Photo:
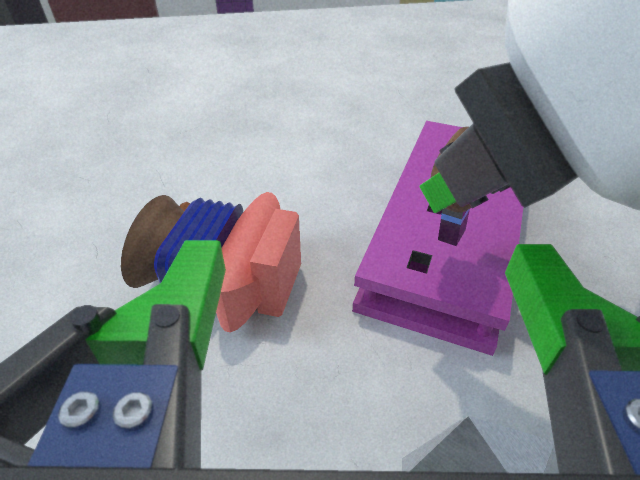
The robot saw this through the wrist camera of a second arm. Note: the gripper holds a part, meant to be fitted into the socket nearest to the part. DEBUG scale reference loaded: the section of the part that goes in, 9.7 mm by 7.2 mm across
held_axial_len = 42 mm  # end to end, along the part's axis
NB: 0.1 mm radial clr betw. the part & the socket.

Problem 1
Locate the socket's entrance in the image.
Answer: (419, 261)
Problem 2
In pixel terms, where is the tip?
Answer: (451, 235)
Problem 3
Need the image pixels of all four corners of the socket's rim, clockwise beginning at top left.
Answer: (413, 250), (431, 255), (426, 273), (407, 267)
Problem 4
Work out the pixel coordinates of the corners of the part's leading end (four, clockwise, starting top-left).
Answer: (447, 225), (464, 231), (456, 246), (438, 240)
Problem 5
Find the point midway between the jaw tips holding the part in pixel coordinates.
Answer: (460, 182)
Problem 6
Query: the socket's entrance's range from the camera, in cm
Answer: 18.2 cm
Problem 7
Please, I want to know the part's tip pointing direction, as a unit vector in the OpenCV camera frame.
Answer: [0.07, 0.73, 0.68]
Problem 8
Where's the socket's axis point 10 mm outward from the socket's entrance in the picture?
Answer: (423, 243)
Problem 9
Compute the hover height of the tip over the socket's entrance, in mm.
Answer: 12.8 mm
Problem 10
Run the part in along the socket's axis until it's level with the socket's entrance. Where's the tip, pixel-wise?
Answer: (445, 259)
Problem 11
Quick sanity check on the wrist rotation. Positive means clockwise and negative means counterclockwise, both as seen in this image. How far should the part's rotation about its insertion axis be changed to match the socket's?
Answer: -10°
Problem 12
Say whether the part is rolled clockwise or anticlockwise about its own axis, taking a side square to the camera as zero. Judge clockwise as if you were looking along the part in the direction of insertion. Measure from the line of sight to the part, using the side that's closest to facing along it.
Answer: Clockwise
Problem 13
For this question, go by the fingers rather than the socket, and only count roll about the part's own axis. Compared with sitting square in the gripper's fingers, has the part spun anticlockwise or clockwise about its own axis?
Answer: Anticlockwise
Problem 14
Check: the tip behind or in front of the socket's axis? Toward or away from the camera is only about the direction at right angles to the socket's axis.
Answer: Behind
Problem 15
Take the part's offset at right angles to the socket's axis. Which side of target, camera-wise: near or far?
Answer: Far.
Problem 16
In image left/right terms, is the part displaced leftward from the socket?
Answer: No
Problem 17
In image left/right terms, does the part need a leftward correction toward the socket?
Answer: Yes
